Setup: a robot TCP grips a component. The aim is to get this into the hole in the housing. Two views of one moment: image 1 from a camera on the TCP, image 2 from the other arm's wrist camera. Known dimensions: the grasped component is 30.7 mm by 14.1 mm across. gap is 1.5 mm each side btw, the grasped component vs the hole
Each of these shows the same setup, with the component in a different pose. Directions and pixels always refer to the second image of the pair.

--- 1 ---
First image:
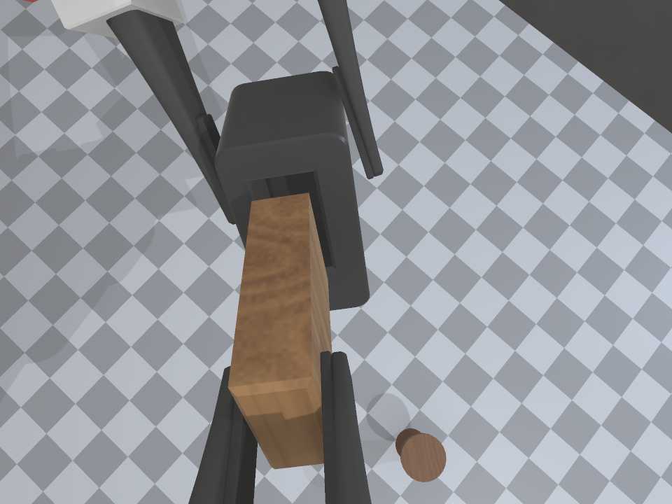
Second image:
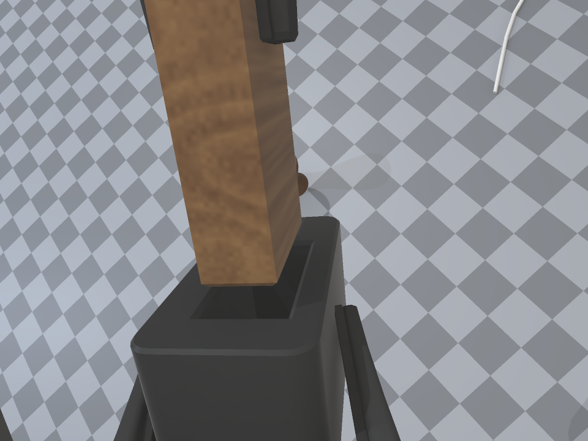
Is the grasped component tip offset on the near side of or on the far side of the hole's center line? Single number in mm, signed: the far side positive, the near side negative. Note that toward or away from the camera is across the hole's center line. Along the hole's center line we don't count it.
0.0
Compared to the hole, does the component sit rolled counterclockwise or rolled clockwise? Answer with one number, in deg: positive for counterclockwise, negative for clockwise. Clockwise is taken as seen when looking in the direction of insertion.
0
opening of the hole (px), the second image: [262, 272]

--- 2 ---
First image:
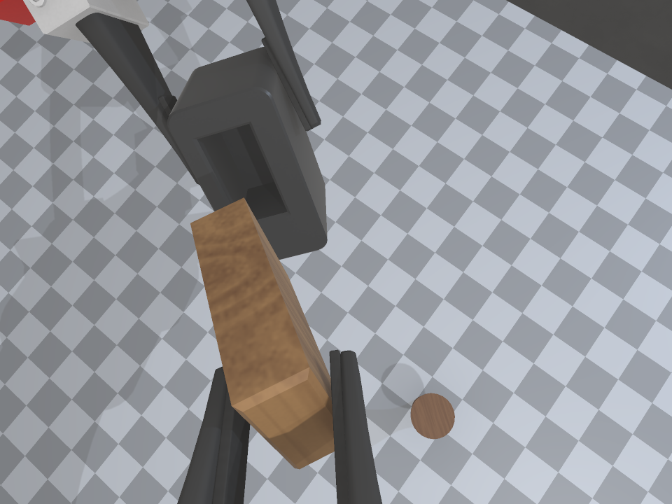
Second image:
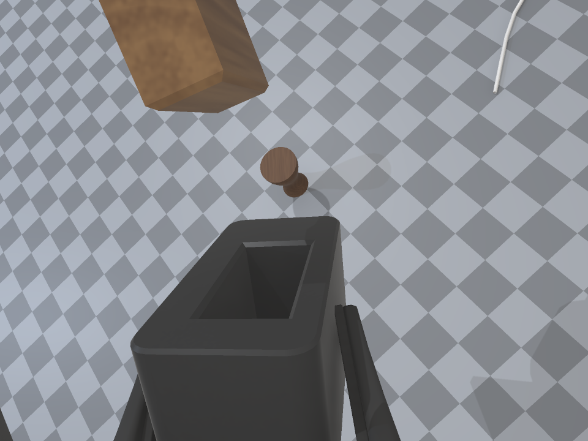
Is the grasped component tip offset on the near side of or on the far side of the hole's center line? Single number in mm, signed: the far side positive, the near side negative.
1.3
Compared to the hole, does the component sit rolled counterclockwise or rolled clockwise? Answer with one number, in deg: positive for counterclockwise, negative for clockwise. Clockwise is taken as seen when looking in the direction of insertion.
1
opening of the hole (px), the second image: [262, 272]

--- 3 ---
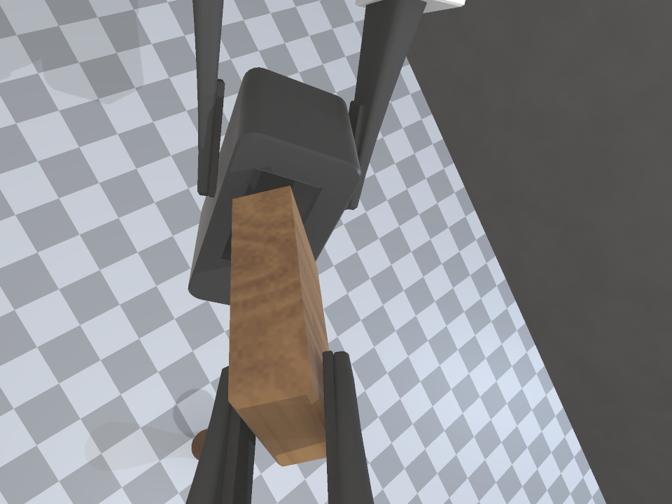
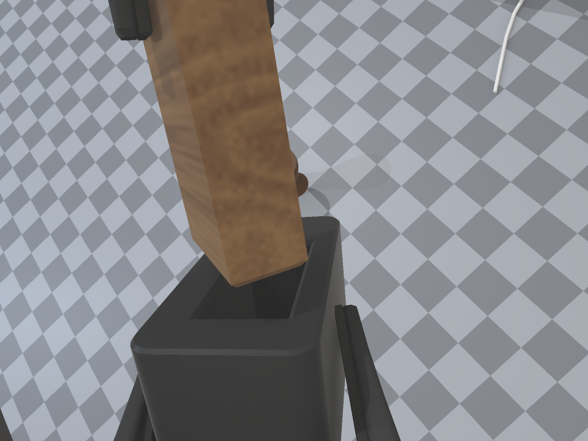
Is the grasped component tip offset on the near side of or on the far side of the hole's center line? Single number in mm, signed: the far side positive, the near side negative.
-4.0
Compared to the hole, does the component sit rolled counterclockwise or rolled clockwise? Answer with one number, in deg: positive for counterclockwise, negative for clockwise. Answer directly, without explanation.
34
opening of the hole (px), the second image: [262, 272]

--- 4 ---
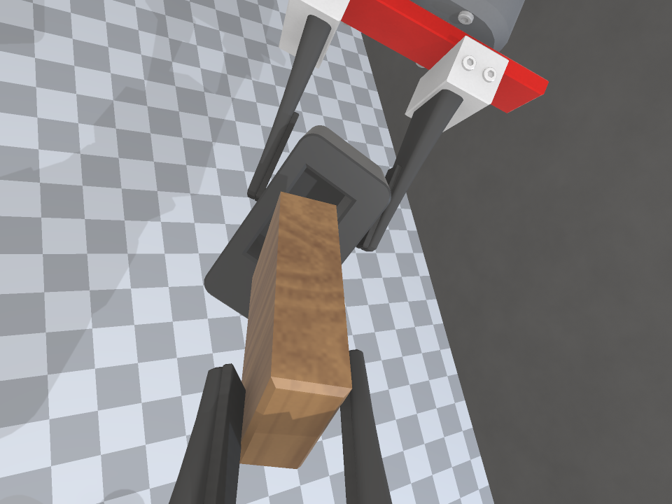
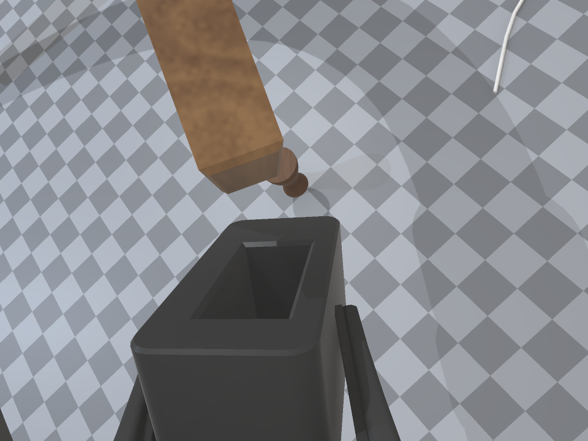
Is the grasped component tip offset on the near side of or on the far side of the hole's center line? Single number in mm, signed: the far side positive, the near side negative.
-2.7
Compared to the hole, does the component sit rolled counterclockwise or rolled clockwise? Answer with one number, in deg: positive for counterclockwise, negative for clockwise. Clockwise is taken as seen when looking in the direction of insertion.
17
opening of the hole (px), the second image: [262, 272]
